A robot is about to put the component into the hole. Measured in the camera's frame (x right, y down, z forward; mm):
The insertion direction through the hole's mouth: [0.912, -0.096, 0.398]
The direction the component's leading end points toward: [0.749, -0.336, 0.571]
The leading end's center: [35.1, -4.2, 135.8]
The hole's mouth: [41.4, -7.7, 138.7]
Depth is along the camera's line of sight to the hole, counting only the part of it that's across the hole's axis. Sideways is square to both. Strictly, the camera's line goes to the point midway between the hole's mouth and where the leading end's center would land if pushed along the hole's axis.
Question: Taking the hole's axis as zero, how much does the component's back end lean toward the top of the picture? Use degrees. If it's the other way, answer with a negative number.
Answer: -15
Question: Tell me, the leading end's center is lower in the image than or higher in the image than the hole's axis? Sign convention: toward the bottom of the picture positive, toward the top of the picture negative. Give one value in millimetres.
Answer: 3
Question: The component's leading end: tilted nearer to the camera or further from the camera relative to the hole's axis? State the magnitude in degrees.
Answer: further, 13 degrees
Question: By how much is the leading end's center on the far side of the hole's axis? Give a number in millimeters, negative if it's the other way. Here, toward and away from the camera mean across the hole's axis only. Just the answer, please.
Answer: 0
